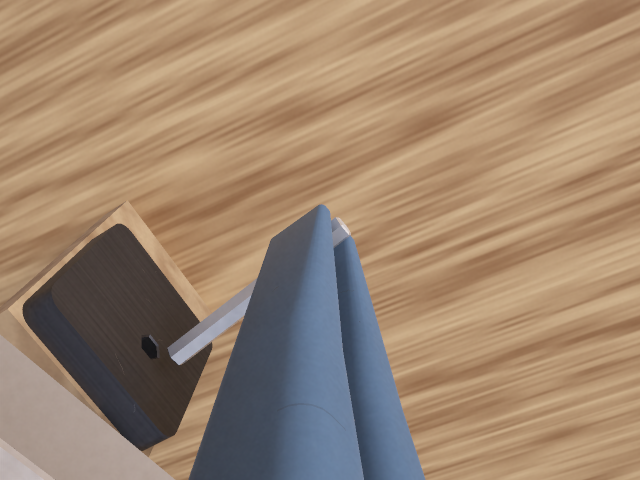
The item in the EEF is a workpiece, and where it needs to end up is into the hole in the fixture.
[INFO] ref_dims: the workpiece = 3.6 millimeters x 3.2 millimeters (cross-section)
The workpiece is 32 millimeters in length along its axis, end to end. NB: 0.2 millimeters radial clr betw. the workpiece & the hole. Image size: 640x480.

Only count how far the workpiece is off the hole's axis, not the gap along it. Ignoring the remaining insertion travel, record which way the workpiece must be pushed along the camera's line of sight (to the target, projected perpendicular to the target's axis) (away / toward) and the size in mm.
Away, 3.0 mm
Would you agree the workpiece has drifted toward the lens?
Yes
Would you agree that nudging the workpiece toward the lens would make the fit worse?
Yes
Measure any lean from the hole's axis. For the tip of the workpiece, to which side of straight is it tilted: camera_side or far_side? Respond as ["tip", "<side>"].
["tip", "camera_side"]
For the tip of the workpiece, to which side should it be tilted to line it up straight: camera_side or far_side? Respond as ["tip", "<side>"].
["tip", "far_side"]
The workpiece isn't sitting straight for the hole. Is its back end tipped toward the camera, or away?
Away
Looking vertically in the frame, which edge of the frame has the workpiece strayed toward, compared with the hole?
The bottom edge
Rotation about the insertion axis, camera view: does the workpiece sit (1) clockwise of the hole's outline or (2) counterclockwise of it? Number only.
2
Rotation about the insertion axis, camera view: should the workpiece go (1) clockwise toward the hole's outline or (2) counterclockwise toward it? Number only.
1
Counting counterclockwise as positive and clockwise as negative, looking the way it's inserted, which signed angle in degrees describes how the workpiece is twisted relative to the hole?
6.7°
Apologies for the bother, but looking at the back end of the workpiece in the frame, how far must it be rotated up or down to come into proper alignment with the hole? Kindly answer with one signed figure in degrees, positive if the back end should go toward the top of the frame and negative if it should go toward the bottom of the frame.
-8.5°
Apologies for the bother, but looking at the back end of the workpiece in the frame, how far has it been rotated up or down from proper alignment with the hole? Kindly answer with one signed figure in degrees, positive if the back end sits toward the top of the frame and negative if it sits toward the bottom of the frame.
+8.5°
